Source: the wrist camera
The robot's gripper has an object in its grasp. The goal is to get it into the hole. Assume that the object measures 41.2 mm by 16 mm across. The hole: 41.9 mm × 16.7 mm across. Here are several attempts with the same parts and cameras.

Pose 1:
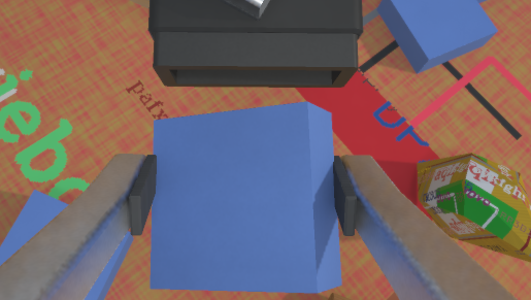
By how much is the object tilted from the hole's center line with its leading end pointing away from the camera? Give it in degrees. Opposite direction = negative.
1.5

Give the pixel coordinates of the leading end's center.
(241, 116)

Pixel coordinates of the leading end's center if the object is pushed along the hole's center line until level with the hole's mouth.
(241, 75)

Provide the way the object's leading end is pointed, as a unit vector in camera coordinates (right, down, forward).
[-0.03, -0.96, 0.27]

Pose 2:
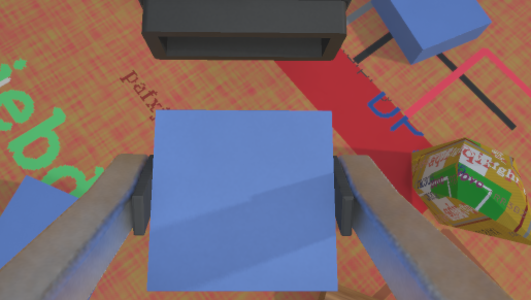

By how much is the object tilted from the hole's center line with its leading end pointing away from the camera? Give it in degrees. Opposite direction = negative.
0.0

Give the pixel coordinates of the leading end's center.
(243, 116)

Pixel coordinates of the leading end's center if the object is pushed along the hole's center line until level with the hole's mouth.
(244, 47)

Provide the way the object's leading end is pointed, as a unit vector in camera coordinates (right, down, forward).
[0.00, -0.96, 0.27]

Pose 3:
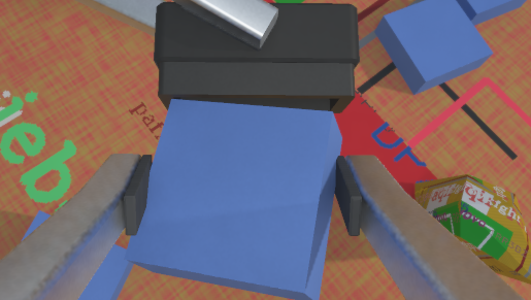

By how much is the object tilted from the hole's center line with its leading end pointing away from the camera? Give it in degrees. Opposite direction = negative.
11.3

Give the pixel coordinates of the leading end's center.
(256, 118)

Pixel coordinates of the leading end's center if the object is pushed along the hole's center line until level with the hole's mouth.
(256, 99)

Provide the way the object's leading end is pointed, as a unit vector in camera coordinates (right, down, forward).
[0.20, -0.87, 0.45]

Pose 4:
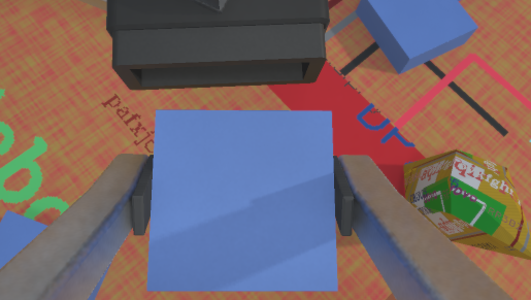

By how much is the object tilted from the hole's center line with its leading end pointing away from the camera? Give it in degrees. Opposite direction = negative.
-0.6

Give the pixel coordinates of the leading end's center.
(243, 116)

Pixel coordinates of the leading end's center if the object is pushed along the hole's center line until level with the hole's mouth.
(242, 78)

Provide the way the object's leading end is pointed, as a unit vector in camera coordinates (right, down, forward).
[0.00, -0.96, 0.27]

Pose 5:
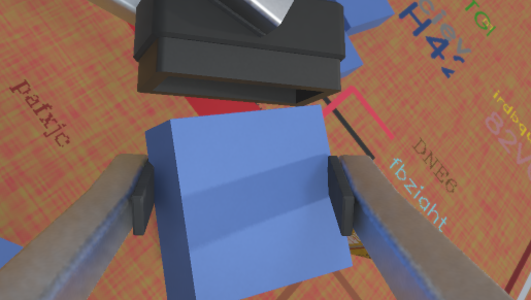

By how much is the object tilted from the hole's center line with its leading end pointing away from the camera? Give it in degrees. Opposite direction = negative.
-3.5

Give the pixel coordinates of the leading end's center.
(235, 117)

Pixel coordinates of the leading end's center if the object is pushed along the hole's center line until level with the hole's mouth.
(235, 84)

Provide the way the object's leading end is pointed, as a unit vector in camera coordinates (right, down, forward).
[-0.17, -0.96, 0.20]

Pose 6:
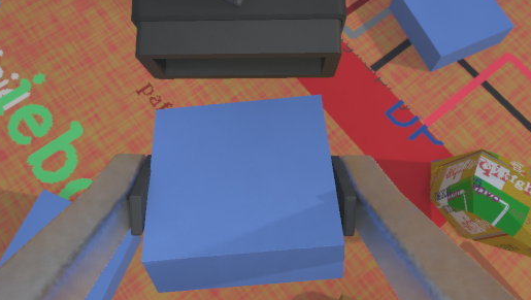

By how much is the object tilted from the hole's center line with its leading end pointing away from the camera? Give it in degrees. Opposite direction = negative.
28.2

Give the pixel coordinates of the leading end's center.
(241, 121)

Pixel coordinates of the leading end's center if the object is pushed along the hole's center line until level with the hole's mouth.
(241, 73)

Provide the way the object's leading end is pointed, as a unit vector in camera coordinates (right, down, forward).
[-0.04, -0.72, 0.69]

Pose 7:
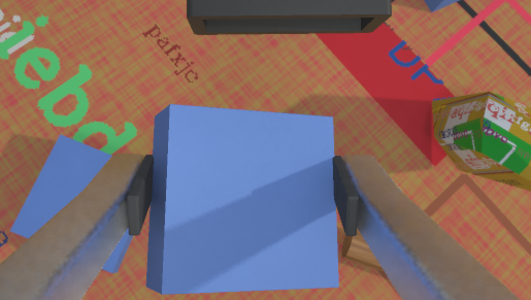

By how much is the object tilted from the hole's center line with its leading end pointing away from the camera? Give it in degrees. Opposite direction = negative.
8.0

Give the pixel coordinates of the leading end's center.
(243, 116)

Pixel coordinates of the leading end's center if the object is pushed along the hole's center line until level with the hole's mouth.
(242, 24)

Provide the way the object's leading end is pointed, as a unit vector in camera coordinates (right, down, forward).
[0.00, -0.96, 0.27]
